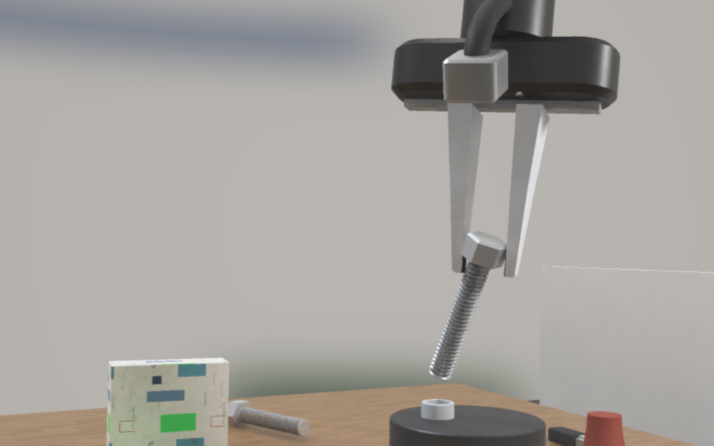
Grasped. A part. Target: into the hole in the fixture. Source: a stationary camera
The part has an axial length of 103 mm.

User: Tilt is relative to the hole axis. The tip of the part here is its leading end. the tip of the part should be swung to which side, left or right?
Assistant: right
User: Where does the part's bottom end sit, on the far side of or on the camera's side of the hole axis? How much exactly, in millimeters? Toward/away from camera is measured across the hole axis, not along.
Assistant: Unclear from this view: somewhere between 12.0 mm to the camera's side and 4.0 mm to the far side. A closer look or another angle would help.
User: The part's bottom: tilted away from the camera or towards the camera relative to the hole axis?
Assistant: Away
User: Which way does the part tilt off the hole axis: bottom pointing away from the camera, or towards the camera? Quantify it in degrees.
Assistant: Away, 18°
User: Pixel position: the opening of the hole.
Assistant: (437, 402)
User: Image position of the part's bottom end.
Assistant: (439, 374)
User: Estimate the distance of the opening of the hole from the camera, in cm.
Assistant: 58.6 cm
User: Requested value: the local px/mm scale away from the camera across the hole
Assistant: 0.3
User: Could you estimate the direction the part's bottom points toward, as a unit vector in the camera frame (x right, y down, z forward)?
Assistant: [-0.29, 0.91, 0.30]
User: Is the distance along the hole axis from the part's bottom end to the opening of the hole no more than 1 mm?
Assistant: No
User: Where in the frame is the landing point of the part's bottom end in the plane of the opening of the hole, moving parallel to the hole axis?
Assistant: (439, 402)
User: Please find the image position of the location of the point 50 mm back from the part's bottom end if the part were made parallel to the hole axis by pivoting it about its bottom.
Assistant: (440, 301)
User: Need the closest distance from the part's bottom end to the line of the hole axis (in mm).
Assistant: 0.8 mm
